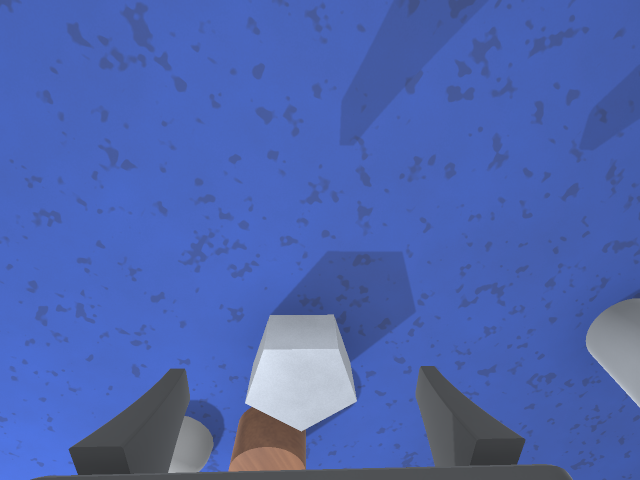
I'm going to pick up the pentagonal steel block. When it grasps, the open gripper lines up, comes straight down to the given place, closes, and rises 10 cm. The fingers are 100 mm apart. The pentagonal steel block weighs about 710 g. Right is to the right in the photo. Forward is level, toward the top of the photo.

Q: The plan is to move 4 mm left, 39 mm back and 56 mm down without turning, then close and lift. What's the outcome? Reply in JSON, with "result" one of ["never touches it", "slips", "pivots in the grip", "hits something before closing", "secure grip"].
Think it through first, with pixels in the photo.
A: Open fingertips: (220, 361) and (377, 360)
Their height above the table: 10 mm
Way in: clear.
The fingers overlap it by 23 mm from their tips.
Width at the pads: 65 mm
Once gripped, the pads press on it head-on.
Weight: about 710 g
Center of mass: (301, 368), 1 mm horizontally from the middle of where it's gripped
The pads can hold that.
Answer: {"result": "secure grip"}

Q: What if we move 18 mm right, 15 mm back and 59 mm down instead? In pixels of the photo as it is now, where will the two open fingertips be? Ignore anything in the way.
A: (253, 326) and (414, 325)

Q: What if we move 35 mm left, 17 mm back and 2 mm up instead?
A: (111, 417) and (338, 414)
